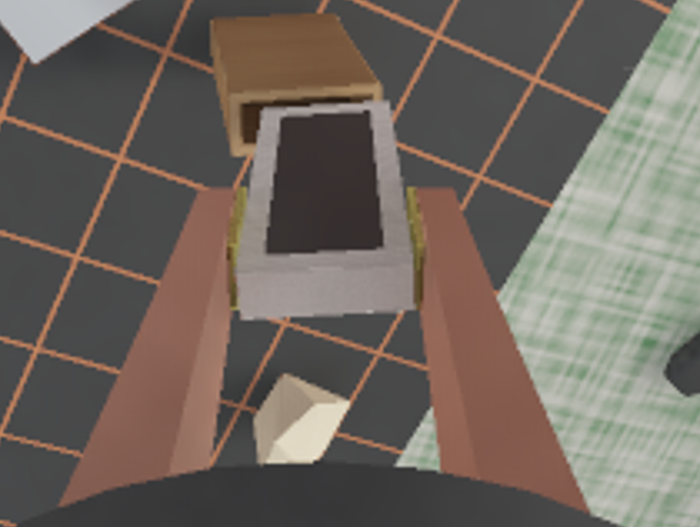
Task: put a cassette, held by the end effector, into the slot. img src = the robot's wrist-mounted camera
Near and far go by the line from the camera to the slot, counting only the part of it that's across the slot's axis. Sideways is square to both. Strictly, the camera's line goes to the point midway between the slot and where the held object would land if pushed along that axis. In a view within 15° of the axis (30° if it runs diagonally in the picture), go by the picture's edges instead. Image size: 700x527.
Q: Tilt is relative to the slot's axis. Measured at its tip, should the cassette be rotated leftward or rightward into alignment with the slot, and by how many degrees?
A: Leftward, 9°
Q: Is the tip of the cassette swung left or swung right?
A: It's swung right.
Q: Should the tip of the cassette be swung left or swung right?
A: It should be swung left.
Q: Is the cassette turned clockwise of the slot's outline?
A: No.
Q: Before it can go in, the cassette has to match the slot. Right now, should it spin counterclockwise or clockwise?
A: clockwise
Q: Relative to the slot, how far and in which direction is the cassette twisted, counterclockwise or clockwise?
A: It's twisted 4° counterclockwise.
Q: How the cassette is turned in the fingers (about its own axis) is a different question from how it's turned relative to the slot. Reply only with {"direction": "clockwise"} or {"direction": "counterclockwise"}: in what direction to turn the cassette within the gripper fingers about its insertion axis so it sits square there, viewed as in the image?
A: {"direction": "clockwise"}
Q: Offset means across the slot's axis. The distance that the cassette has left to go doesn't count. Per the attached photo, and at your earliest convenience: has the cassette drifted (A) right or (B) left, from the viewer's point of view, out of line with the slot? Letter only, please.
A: A
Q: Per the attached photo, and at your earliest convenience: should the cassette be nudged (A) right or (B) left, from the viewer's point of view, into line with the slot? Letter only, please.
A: B
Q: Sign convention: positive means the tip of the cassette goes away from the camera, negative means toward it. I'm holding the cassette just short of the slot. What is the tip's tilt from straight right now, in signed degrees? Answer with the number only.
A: 4
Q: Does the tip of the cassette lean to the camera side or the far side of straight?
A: It leans to the far side, by 4°.
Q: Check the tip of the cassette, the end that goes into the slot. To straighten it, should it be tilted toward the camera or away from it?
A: Toward the camera
